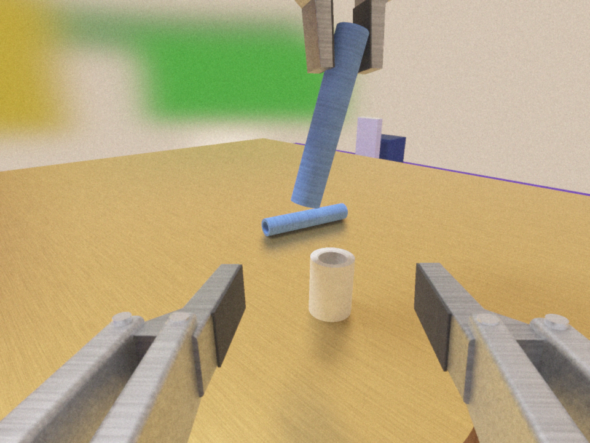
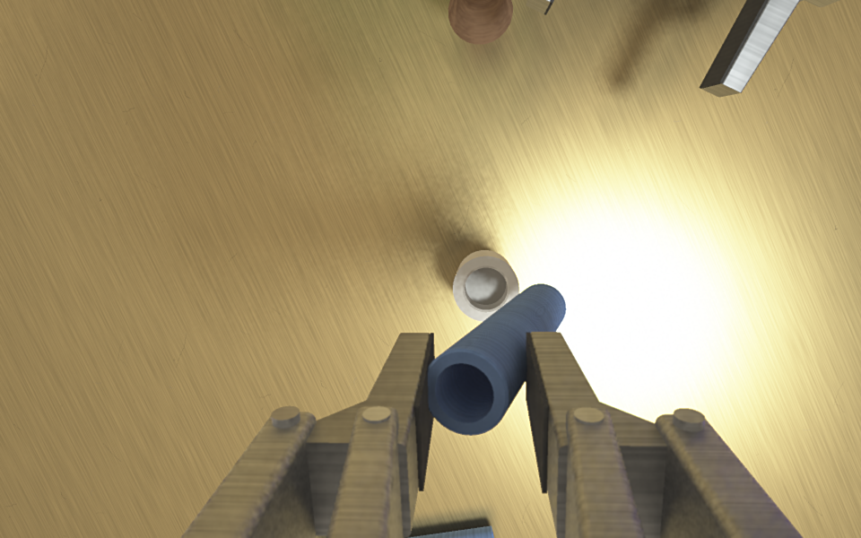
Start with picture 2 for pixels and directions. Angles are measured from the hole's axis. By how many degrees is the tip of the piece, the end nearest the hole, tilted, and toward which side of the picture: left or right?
15° to the right

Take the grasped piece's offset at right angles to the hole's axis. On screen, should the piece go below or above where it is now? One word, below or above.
above

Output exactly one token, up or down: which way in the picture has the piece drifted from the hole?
down

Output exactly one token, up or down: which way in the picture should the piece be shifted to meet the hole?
up

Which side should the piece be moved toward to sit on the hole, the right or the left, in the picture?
left
